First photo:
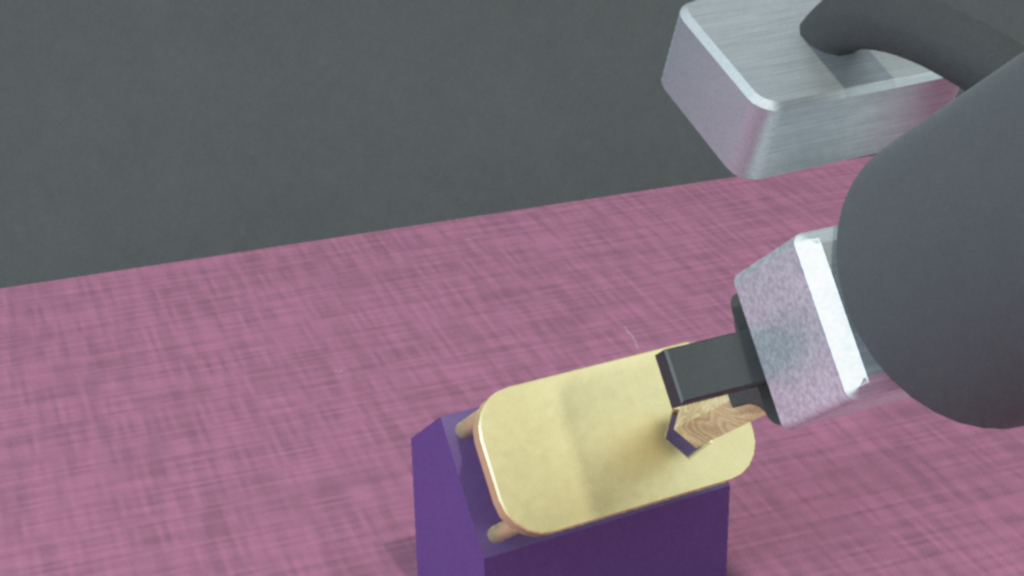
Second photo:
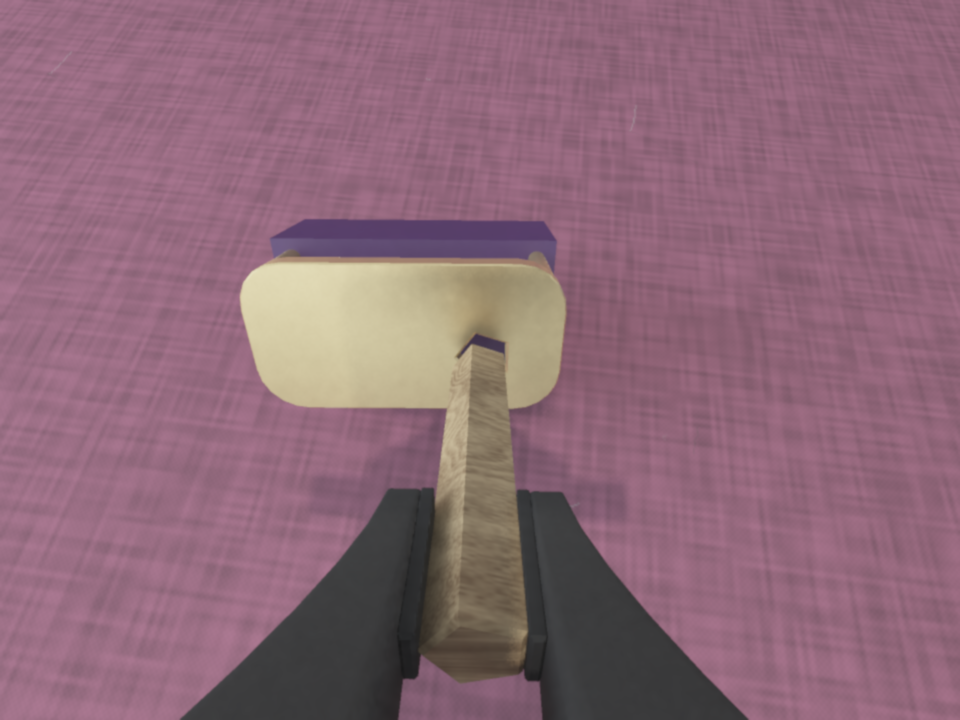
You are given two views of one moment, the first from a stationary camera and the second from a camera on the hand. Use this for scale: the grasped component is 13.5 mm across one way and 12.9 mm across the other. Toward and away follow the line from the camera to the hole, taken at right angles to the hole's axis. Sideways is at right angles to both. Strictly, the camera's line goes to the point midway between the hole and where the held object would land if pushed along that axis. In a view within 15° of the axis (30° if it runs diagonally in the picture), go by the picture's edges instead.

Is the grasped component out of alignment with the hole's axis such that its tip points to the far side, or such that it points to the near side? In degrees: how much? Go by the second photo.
0 degrees
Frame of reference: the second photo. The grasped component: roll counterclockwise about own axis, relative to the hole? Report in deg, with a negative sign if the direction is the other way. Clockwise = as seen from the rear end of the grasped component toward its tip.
-1
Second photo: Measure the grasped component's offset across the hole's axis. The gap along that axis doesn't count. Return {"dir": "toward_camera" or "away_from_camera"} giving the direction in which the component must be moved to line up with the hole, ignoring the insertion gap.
{"dir": "away_from_camera"}
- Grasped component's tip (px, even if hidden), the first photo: [694, 424]
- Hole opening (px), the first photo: [688, 432]
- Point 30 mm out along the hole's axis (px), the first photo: [735, 408]
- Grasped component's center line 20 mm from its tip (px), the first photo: [725, 408]
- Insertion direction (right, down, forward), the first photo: [-0.34, 0.29, 0.89]
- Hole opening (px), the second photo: [483, 358]
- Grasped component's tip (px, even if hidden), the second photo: [480, 366]
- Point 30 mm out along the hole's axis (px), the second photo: [485, 425]
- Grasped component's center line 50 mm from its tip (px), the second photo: [478, 523]
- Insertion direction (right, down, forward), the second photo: [0.00, -0.48, 0.88]
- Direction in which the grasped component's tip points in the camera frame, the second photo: [0.01, -0.48, 0.88]
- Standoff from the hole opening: 6.8 mm
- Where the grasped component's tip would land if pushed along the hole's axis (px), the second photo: [480, 354]
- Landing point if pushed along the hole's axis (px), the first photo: [684, 429]
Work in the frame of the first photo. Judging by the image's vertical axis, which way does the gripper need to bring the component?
Down
